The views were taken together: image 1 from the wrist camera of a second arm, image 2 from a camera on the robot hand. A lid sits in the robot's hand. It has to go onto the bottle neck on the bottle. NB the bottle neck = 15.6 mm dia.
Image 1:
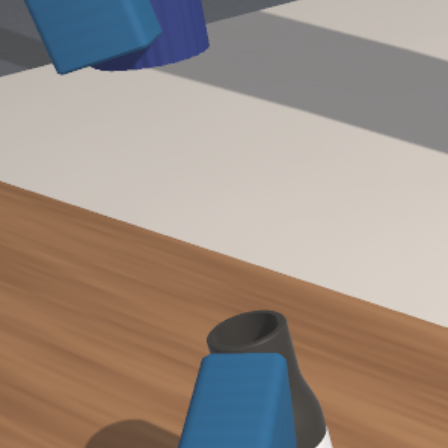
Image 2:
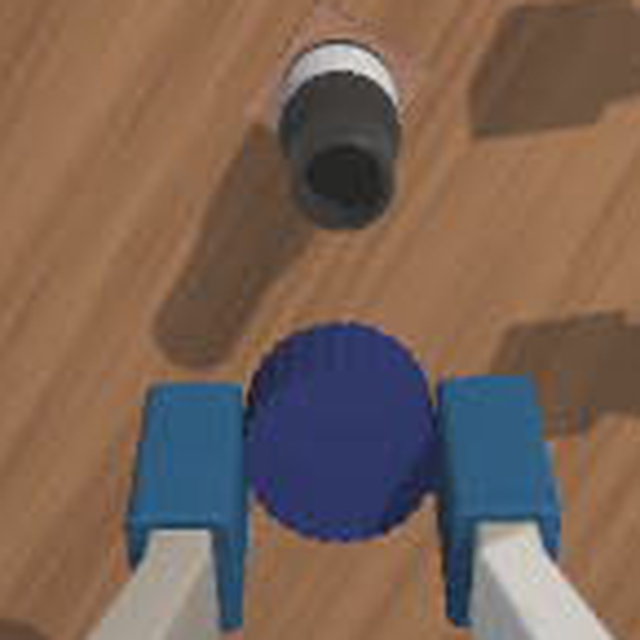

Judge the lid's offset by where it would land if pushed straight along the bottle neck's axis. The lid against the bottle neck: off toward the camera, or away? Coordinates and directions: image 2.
away
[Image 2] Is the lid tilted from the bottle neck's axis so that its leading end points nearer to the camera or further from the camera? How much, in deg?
4° further
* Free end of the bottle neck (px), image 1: (246, 328)
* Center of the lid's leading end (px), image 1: (150, 54)
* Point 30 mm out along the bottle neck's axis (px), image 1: (206, 184)
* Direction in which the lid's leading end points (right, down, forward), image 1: [0.11, 0.93, 0.36]
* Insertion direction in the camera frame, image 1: [0.18, 0.91, 0.36]
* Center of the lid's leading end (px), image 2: (339, 405)
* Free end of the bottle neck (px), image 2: (343, 185)
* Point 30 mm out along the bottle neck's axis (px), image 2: (349, 274)
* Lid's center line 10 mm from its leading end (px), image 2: (340, 449)
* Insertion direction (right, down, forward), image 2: [-0.01, -0.40, 0.92]
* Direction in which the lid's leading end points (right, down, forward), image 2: [0.01, -0.34, 0.94]
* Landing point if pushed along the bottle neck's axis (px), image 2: (330, 212)
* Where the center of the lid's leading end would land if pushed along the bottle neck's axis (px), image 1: (227, 327)
